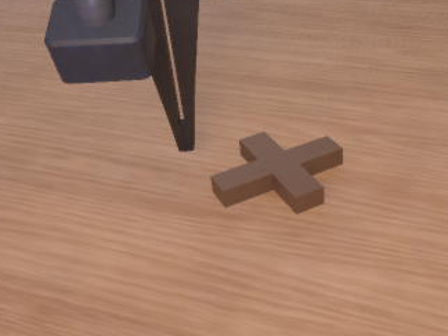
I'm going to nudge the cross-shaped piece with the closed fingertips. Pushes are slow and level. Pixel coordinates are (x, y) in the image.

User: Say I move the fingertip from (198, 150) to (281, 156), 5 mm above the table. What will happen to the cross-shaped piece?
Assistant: It slides, and turns clockwise by about 30° (seen from above).
